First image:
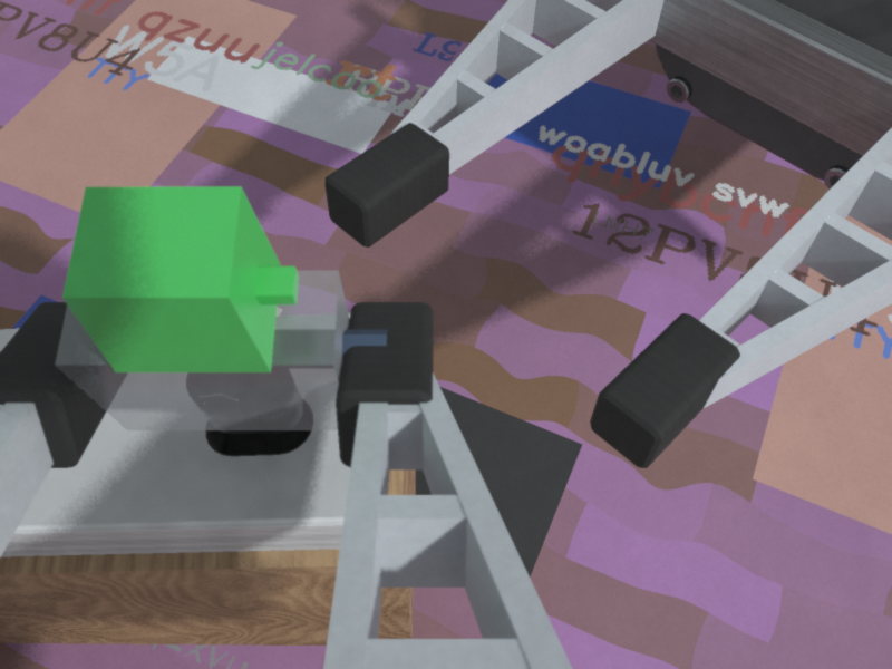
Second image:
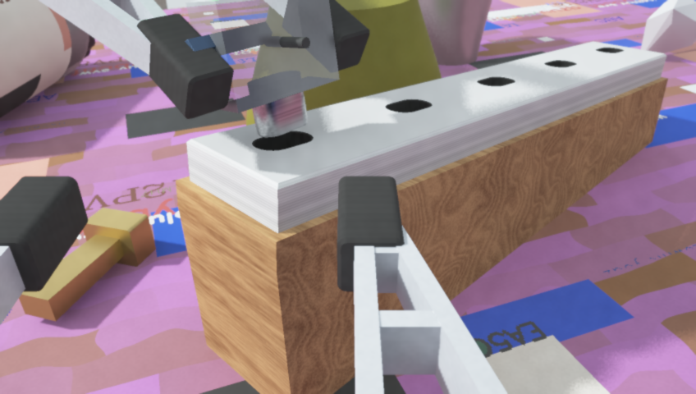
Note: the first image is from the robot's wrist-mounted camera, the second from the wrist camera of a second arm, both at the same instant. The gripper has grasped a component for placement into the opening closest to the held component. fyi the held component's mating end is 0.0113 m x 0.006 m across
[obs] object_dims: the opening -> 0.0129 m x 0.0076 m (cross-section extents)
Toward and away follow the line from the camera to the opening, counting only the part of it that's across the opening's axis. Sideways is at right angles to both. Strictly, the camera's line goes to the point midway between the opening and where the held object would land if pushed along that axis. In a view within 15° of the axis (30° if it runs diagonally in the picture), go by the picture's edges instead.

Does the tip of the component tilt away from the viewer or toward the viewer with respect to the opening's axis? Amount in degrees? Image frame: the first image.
away, 9.7 deg
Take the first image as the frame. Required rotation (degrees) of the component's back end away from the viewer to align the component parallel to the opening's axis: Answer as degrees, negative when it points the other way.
9.7
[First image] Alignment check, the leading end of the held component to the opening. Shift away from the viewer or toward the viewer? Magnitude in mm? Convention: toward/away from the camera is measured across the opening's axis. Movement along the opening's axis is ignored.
toward, 0.2 mm
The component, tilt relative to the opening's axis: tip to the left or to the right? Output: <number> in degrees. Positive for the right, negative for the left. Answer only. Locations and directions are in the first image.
0.0
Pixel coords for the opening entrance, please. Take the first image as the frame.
(259,424)
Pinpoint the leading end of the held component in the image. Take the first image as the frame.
(256,410)
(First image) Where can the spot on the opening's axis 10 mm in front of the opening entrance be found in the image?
(234,385)
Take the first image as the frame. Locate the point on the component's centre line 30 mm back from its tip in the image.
(188,297)
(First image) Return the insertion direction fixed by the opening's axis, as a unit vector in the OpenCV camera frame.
[0.09, 0.53, 0.84]
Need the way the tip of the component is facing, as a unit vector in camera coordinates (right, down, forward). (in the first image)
[0.00, 0.41, 0.91]
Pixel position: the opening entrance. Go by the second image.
(283,140)
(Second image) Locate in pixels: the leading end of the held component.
(283,128)
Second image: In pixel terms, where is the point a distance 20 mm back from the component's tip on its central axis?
(264,25)
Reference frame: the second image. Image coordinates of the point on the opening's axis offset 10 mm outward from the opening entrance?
(282,91)
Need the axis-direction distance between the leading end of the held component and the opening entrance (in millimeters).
2.7 mm
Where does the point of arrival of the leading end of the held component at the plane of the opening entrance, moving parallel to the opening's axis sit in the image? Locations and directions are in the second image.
(283,141)
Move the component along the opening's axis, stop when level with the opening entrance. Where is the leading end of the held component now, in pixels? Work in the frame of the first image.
(263,420)
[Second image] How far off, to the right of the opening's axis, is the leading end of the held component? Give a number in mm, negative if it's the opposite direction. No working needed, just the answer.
0.0
